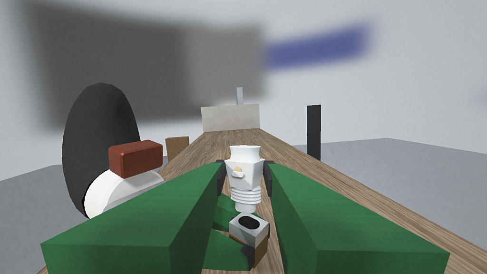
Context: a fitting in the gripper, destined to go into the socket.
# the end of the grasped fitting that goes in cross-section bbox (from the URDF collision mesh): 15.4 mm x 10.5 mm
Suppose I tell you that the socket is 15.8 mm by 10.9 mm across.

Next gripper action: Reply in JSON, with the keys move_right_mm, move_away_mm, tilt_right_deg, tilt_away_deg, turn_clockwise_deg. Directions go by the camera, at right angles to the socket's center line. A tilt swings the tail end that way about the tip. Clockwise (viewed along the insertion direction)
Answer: {"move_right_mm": 2.6, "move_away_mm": -6.8, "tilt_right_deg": 2, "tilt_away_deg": -10, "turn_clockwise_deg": 8}
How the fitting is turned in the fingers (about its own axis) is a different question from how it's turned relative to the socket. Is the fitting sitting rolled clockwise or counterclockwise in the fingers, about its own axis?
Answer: Clockwise
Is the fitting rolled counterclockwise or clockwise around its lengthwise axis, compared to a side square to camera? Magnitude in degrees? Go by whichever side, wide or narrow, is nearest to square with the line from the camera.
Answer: 29 degrees clockwise
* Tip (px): [245, 209]
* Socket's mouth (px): [248, 222]
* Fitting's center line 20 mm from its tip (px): [245, 182]
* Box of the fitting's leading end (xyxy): [235, 206, 255, 213]
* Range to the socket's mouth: 13.3 cm
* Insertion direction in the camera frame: [-0.02, 0.98, 0.22]
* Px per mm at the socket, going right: 1.5
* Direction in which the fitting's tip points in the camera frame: [0.01, 1.00, 0.05]
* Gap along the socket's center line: 5.1 mm
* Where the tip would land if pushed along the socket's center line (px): [245, 215]
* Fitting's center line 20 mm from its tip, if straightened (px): [246, 184]
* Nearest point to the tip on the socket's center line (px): [249, 215]
